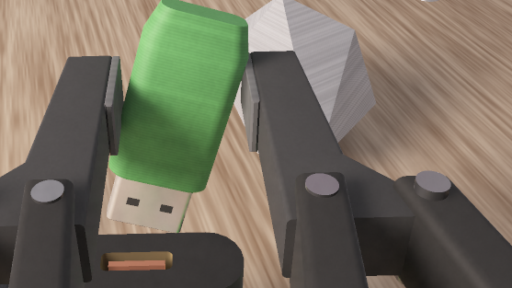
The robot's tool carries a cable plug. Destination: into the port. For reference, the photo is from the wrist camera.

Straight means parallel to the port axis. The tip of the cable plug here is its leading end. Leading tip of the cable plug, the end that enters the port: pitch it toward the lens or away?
Away

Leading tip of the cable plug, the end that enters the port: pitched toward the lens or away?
Toward the lens

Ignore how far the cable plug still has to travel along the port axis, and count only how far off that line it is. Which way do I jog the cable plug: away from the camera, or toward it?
away

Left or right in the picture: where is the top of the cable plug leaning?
Right

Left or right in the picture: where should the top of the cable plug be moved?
Left

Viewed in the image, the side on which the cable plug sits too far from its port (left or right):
Right

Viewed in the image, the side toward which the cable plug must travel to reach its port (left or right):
Left
